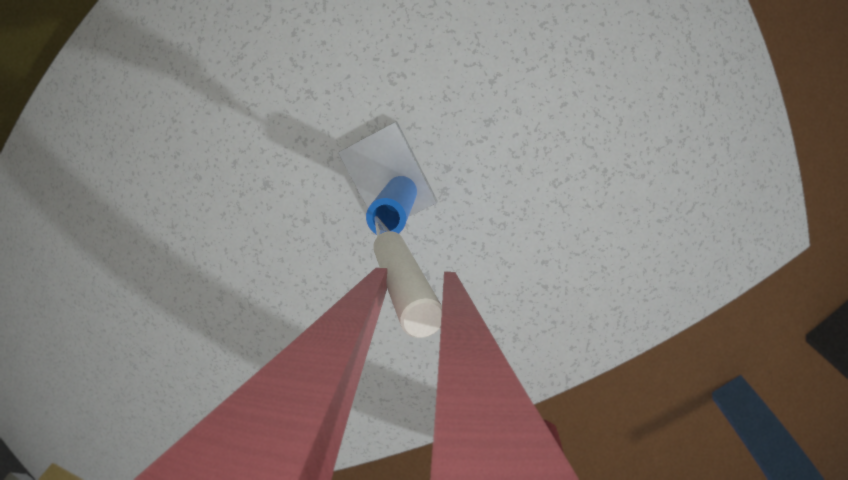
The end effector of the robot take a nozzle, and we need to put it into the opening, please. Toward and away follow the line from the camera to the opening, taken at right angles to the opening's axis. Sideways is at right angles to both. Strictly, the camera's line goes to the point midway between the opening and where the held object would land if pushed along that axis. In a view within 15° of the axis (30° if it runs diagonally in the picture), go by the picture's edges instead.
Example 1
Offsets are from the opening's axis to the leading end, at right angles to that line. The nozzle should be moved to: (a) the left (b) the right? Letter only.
b
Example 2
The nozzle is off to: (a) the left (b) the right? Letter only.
a
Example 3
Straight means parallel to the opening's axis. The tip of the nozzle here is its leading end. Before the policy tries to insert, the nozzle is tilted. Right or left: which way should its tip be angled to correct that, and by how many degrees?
Right, 16.1 degrees
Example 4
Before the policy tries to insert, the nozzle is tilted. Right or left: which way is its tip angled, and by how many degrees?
Left, 16.1 degrees
